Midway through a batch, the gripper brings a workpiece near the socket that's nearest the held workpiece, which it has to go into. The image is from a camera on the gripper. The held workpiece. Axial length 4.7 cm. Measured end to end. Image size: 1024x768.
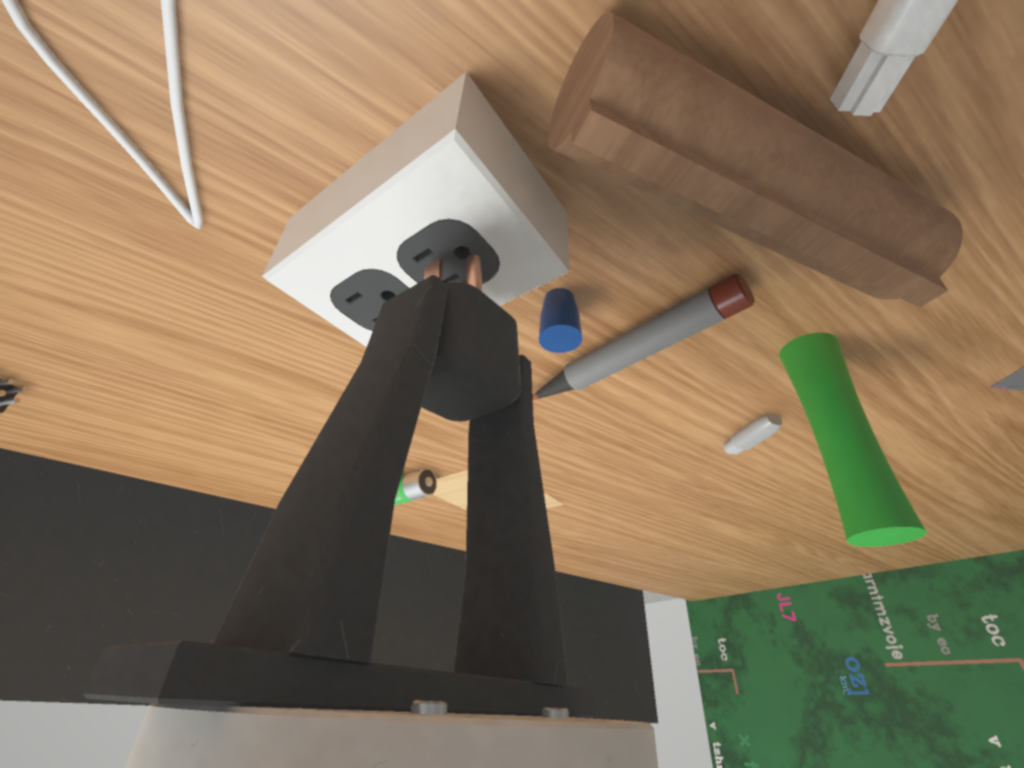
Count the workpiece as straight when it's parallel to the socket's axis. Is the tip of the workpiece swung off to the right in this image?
No.
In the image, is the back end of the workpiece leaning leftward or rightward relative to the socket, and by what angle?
Rightward, 5.2°
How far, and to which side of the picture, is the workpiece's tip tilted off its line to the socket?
5.2° to the left
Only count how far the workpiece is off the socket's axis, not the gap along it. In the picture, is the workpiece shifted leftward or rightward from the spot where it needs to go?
It's shifted rightward.
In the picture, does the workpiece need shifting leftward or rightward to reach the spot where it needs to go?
It needs shifting leftward.
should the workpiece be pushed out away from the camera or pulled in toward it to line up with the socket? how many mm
pushed out away from the camera, 0.8 mm
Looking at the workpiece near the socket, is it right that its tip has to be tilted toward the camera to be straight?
No
